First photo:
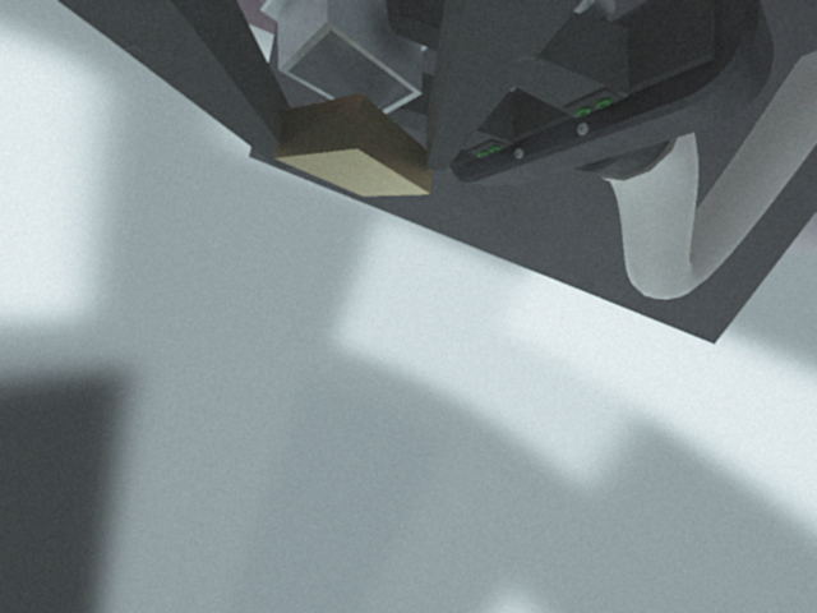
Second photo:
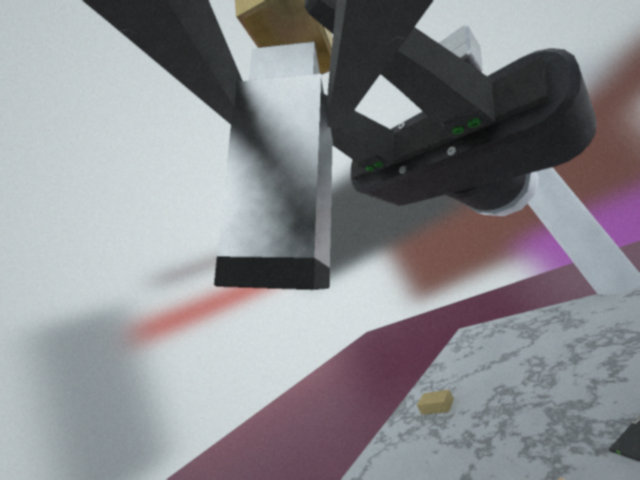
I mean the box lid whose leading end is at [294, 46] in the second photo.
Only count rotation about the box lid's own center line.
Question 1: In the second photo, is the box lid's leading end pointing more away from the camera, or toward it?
Toward

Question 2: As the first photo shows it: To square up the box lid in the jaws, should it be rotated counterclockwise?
No
